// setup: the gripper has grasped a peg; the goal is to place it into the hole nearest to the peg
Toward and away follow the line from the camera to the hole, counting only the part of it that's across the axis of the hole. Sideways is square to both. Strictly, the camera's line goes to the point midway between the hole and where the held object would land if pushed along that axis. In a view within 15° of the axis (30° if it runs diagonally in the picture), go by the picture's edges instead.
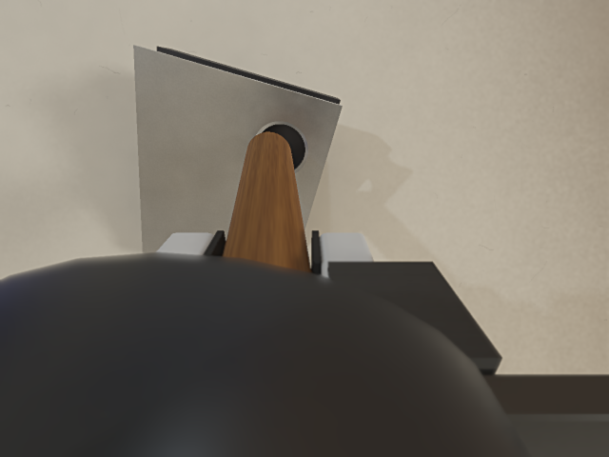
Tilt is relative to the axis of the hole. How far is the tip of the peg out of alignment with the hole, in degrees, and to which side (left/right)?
8 degrees, left

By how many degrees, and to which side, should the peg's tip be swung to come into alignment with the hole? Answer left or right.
8 degrees, right

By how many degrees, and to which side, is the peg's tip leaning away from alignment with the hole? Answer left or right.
8 degrees, left

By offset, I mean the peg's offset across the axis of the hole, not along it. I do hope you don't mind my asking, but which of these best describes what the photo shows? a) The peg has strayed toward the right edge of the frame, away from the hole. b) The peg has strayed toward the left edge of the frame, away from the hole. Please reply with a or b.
b

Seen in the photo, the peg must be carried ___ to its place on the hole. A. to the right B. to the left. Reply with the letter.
A

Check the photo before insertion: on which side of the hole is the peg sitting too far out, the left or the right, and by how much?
The left, 5.0 mm

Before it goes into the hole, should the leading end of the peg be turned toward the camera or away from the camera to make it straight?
away
